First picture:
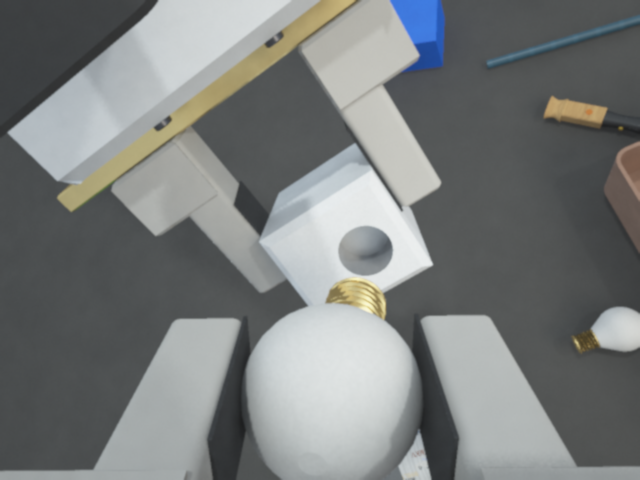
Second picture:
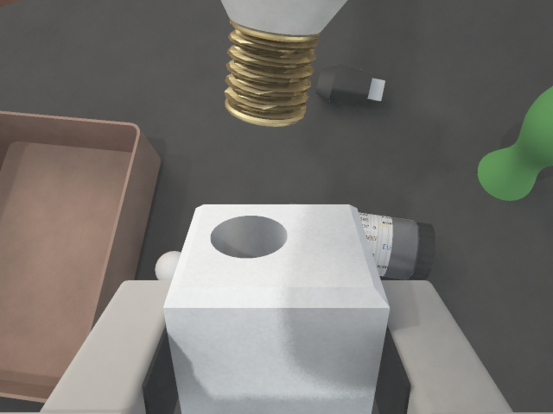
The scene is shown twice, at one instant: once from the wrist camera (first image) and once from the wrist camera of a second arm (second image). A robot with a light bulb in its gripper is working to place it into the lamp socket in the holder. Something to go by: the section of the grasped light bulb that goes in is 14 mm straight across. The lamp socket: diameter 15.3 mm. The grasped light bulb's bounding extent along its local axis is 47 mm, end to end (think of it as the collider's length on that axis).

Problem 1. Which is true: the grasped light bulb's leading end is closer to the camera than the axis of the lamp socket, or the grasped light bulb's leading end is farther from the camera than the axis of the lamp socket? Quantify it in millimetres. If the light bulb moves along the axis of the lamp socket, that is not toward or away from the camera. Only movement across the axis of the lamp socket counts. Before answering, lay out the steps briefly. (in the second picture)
The second picture: leading end at (264, 110), lamp socket at (249, 235)
The first picture: leading end at (356, 302), lamp socket at (365, 251)
Let g be the gap along the axis, d the offset away from the second picture's camera, and s the offset to the right in the second picture
s ≈ 3.5 mm
In the second picture it looks 20.9 mm out along the axis: 0.83 g + 0.55 d - 0.01 s = 20.9
In the first picture it looks 11.5 mm out along the axis: 0.4 g + 0.79 d + 0.46 s = 11.5
Solving: g = 25.5 mm, d = -0.4 mm
Answer: 0.4 mm closer
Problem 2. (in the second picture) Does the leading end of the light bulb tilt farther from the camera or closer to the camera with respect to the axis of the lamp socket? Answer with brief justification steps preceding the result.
Leading end at (264, 110)
10 mm back along its center line: (272, 49)
If it were straight, that would be at (263, 47)
The difference has a component of 1.1 px closer to the camera
At about 1.13 px/mm, that's 1.1 / 1.13 = 1.0 mm
Its tail end leans asin(1.0 / 10) = 6° that way, so its leading end points farther from the camera
Answer: farther
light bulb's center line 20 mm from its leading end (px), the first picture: (342, 353)
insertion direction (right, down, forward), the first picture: [0.04, -0.38, 0.92]
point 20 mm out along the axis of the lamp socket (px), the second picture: (245, 139)
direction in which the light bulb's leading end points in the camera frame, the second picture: [-0.13, 0.81, 0.57]
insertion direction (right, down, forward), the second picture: [0.00, 0.87, 0.50]
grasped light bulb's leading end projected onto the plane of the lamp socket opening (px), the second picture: (266, 235)
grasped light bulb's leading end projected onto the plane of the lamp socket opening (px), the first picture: (354, 257)
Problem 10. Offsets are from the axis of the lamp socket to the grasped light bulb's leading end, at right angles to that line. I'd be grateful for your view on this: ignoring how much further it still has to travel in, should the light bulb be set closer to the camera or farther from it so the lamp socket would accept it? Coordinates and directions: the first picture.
closer
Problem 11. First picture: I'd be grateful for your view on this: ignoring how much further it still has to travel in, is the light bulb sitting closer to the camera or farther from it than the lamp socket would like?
farther
